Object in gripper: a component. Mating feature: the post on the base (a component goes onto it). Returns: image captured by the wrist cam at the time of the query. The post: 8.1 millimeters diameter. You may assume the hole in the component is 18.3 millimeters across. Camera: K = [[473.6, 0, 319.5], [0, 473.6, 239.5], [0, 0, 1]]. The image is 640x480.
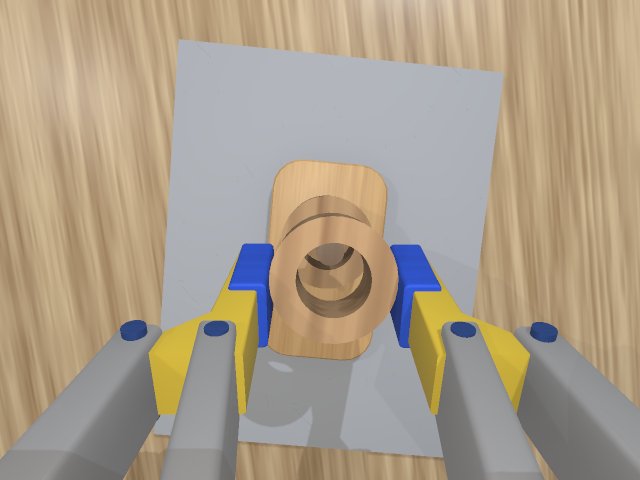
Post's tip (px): [330, 251]
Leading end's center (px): [330, 268]
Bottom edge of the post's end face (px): [330, 265]
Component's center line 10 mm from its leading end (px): [332, 274]
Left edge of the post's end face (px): [316, 251]
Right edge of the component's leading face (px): [386, 268]
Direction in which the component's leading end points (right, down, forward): [-0.02, -0.10, 0.99]
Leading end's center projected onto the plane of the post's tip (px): [330, 266]
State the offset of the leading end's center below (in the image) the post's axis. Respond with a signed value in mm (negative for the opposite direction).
4.4
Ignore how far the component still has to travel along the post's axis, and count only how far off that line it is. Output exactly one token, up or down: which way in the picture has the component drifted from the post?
down
